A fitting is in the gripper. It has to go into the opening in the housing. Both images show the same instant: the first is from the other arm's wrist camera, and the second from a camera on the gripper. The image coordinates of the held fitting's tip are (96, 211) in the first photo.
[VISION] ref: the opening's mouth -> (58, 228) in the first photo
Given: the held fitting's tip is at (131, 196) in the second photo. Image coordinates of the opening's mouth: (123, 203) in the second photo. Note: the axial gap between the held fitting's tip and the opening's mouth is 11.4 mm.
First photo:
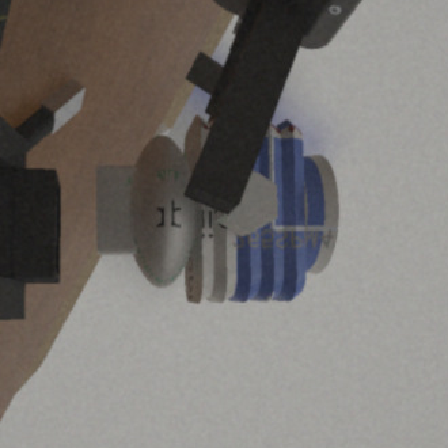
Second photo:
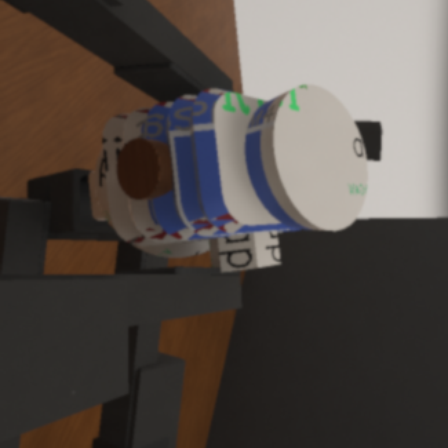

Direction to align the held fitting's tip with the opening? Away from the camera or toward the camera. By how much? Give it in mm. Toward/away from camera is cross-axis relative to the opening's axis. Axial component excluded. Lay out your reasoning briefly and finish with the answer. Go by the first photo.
The first photo: leading end at (96, 211), opening at (58, 228)
The second photo: leading end at (131, 196), opening at (123, 203)
Let g be the gap along the axis, d the offset away from the first photo's camera, and s the offset downward in the first photo
s ≈ -5.4 mm
In the first photo it looks 11.4 mm out along the axis: 1.0 g + 0.08 d = 11.4
In the second photo it looks -1.7 mm across the axis (down is positive): -1.0 d + 0.04 s = -1.7
Solving: g = 11.3 mm, d = 1.5 mm
Answer: toward, 1.5 mm
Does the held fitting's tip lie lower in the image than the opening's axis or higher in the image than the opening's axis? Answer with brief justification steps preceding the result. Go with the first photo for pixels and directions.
Leading end at (96, 211), opening at (58, 228)
Gap along the axis ≈ 11.4 mm
Pushed straight in, it lands at (58, 210)
Its miss has a component of 17.7 px up in the image
Scale that way ≈ 3.3 px/mm
Offset = 17.7 / 3.3 = 5.4 mm
Answer: higher
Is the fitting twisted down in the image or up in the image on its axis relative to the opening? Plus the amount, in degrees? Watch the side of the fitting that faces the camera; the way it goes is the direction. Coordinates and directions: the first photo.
down, 6°
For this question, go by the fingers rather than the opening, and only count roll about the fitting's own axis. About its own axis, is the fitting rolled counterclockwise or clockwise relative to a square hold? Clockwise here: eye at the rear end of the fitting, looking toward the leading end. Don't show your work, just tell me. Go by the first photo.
counterclockwise
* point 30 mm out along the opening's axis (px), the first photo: (157, 229)
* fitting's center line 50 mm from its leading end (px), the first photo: (252, 213)
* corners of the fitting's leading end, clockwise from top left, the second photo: (88, 172), (164, 176), (169, 217), (93, 219)
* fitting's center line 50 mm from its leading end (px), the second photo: (259, 171)
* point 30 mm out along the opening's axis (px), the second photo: (191, 190)
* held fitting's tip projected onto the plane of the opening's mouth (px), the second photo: (106, 201)
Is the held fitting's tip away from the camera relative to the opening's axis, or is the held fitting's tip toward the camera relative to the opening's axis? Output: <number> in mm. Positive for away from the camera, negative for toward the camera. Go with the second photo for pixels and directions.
-5.3
